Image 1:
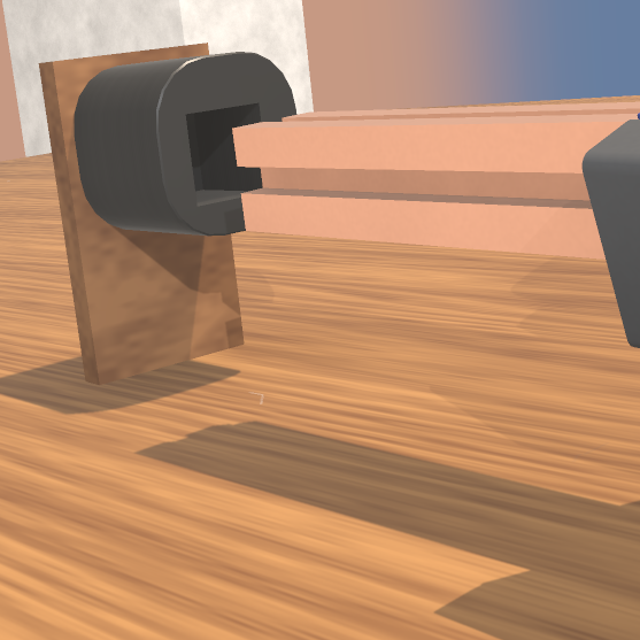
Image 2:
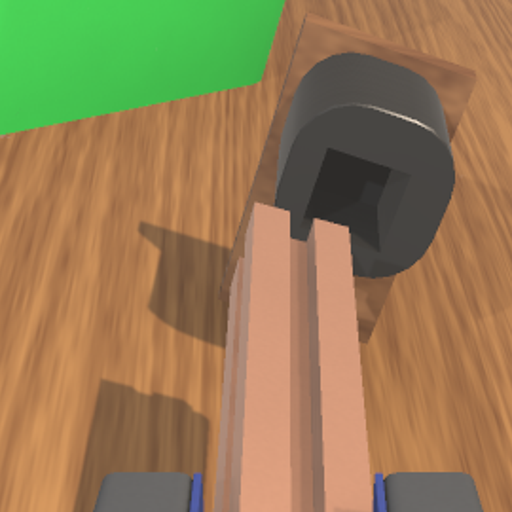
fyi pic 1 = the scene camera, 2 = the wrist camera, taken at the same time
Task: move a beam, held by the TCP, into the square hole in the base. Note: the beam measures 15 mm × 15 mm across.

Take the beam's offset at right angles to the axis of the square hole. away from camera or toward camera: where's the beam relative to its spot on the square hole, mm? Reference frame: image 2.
toward camera, 2.6 mm

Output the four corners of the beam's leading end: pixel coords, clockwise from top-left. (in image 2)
(254, 201), (348, 227), (320, 310), (230, 287)

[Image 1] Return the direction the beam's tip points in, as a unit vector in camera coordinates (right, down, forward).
[-0.62, -0.11, 0.78]

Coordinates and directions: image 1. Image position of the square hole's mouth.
(228, 154)

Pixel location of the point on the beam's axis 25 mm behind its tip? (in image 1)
(399, 173)

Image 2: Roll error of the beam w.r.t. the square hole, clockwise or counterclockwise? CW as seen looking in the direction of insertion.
Counterclockwise

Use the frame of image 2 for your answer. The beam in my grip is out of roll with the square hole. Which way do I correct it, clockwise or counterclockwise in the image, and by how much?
Clockwise, by 1.7°.

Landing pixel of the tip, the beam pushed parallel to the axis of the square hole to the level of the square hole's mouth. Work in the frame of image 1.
(174, 169)

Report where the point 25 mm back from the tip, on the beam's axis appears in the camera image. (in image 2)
(288, 341)

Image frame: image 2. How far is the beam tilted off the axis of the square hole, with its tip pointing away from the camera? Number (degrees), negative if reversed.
-1.4

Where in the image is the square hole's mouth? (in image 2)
(354, 201)

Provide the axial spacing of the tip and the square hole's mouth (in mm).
27.6

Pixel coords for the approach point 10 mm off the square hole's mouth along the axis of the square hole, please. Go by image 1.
(264, 153)

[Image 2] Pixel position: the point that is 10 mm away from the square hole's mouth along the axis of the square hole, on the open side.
(355, 225)

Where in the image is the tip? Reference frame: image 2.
(288, 257)

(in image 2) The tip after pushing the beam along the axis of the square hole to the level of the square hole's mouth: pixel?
(292, 187)

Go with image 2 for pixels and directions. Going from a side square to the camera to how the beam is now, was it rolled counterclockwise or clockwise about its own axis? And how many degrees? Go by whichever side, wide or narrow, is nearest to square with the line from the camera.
16.1° clockwise

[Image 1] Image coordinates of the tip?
(278, 170)

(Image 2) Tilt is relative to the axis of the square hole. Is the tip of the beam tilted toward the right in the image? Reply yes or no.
no

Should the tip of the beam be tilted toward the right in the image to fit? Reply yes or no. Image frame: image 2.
yes

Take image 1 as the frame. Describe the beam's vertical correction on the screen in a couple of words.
Move it up

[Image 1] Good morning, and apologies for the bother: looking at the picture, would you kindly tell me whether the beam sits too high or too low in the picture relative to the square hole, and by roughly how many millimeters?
Too low, by 2.6 mm
